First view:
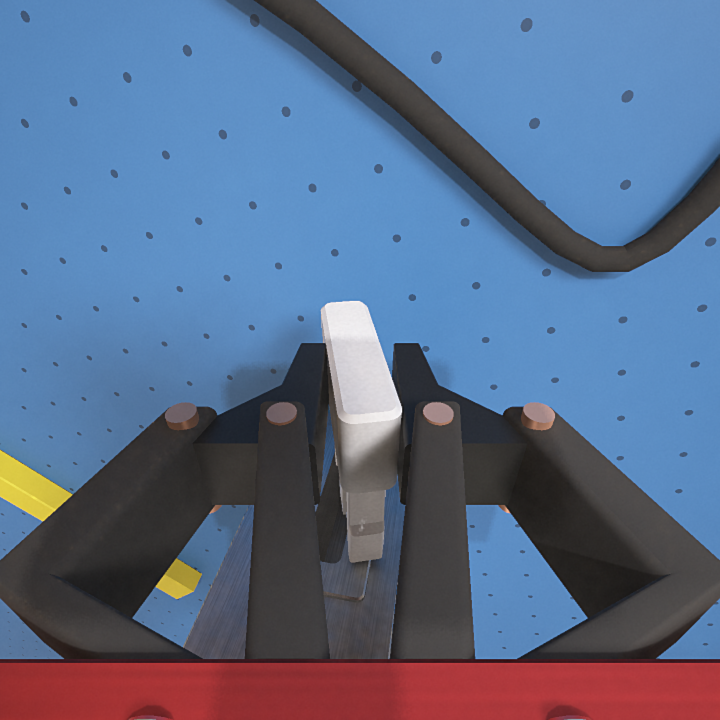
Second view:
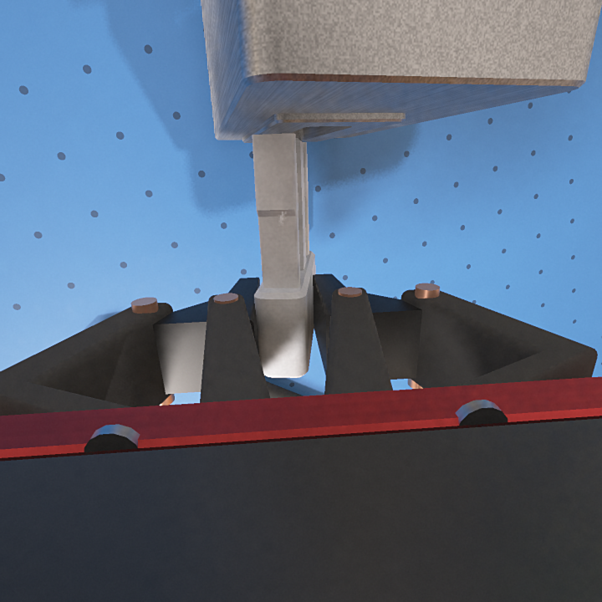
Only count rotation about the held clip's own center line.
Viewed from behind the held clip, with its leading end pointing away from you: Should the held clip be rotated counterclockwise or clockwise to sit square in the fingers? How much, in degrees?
clockwise, 8.7°
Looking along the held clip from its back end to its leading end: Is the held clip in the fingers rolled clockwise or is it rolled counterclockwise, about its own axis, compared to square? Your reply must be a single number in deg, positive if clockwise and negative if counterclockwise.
-8.7
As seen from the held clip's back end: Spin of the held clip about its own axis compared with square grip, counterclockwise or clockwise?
counterclockwise
